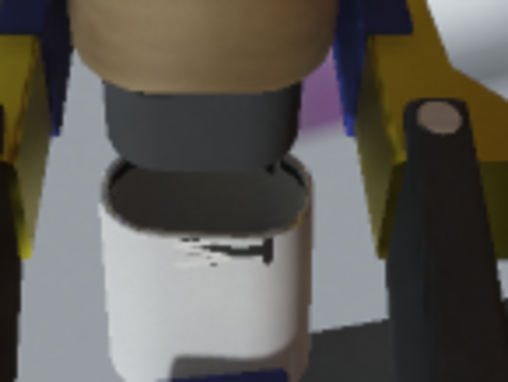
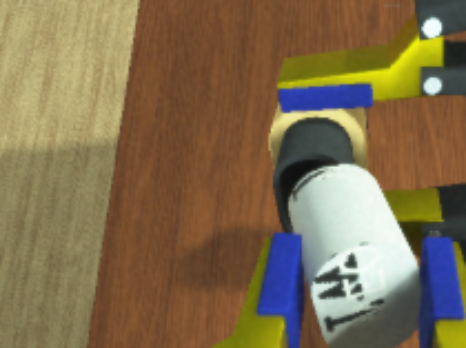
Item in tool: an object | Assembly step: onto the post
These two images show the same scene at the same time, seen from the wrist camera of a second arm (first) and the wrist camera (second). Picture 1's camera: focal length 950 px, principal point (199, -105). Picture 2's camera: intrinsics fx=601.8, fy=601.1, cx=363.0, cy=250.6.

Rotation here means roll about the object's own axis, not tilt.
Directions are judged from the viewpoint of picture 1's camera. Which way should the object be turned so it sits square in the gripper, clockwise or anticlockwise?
anticlockwise
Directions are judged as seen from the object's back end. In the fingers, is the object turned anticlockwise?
yes
